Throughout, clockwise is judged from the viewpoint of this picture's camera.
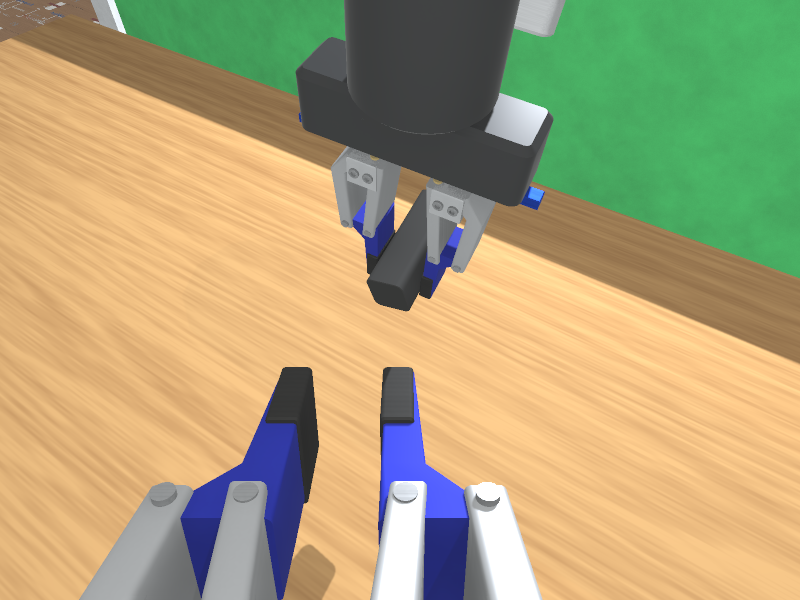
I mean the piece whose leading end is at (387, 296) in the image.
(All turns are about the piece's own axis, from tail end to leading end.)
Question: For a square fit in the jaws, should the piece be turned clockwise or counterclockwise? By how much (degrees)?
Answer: Clockwise, 17°
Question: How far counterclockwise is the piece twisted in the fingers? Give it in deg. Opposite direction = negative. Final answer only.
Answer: 17
